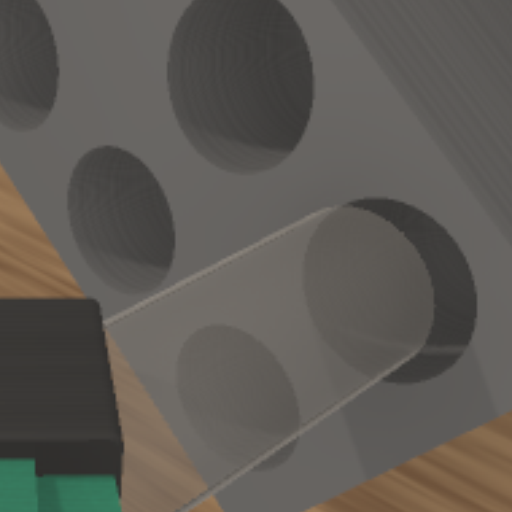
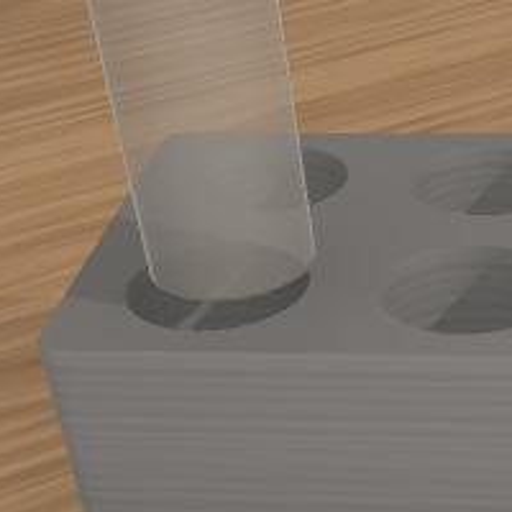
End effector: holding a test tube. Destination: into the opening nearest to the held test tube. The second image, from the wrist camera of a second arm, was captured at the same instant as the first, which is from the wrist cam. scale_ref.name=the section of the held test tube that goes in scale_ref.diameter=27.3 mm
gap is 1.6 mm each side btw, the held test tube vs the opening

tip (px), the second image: (234, 267)
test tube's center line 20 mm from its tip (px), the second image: (212, 148)
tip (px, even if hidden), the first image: (357, 288)
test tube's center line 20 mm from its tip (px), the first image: (276, 336)
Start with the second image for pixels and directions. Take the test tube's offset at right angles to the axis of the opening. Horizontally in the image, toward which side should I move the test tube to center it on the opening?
The left.
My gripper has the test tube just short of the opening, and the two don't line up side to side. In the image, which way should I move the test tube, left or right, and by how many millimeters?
Left, 3.1 mm
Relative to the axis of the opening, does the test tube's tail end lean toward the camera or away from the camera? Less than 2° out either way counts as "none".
away
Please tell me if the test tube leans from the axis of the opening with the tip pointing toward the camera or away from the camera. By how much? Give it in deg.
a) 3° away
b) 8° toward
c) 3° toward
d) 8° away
c
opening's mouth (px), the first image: (383, 293)
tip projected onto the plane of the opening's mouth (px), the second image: (236, 280)
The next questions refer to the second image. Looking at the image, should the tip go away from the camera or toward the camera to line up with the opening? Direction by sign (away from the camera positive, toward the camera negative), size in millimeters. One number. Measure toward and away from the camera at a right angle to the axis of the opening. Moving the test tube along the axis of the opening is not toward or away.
-0.5
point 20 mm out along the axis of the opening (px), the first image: (304, 336)
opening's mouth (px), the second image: (217, 284)
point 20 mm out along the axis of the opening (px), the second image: (197, 169)
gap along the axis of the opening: 2.5 mm
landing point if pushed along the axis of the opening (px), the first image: (367, 283)
